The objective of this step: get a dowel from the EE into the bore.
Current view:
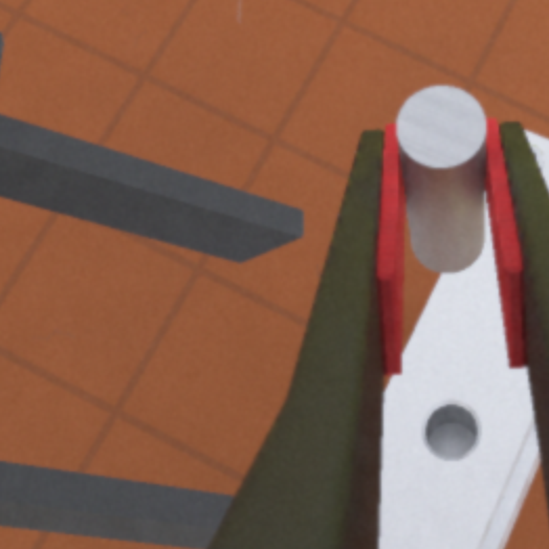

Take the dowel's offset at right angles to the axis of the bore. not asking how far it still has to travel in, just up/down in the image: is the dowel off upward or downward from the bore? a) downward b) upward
b
